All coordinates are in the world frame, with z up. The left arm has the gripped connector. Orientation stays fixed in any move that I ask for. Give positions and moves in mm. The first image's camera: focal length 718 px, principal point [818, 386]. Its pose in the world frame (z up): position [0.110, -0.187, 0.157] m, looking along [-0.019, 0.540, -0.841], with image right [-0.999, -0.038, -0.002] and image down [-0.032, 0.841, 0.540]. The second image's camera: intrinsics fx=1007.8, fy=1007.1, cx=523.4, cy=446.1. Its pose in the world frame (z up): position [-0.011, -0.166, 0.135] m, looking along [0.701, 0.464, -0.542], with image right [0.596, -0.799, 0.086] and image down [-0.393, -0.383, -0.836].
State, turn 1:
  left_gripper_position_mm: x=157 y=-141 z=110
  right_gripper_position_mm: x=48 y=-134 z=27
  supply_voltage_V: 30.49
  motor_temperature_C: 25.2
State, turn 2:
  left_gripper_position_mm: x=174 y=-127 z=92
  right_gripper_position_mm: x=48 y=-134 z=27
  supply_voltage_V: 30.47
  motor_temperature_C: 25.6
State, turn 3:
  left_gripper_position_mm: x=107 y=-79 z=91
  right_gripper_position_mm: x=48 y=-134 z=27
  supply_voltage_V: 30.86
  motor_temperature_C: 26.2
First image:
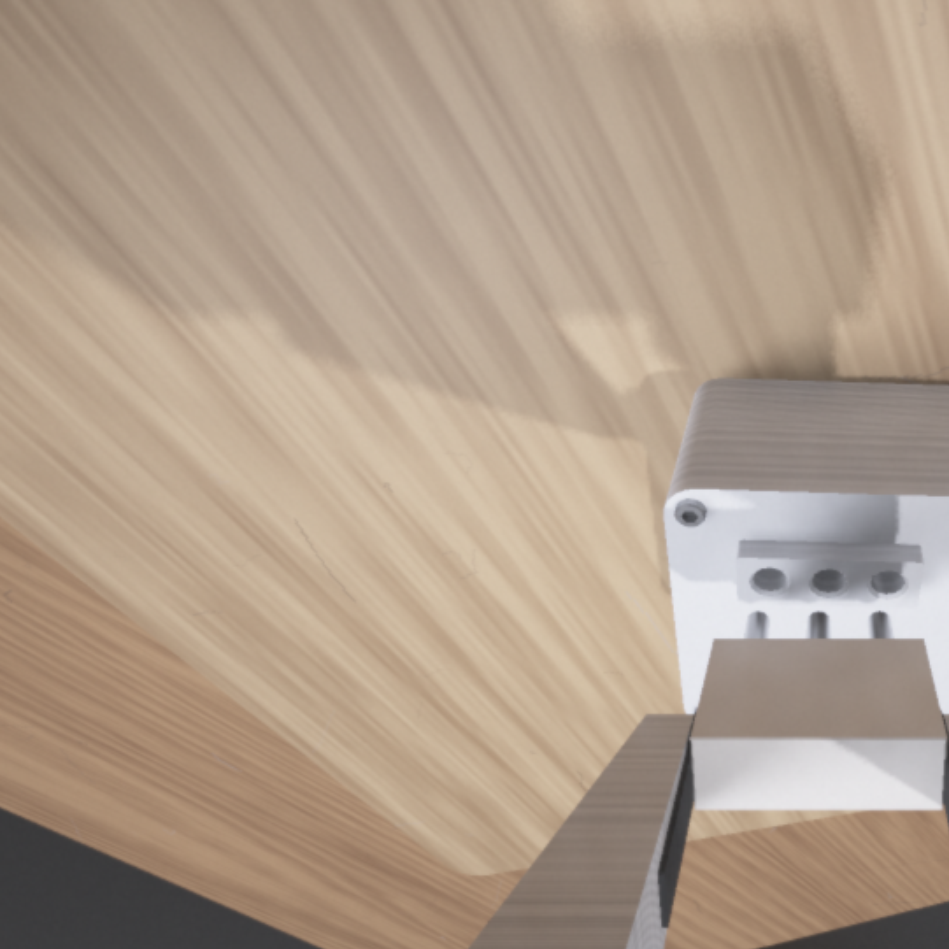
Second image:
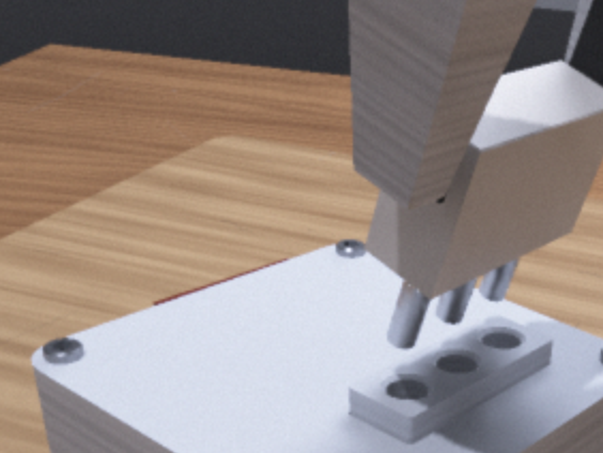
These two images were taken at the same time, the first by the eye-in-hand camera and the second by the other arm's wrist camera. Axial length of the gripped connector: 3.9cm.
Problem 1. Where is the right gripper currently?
x=48 y=-134 z=27
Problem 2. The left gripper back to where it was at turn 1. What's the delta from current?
x=50 y=-62 z=19
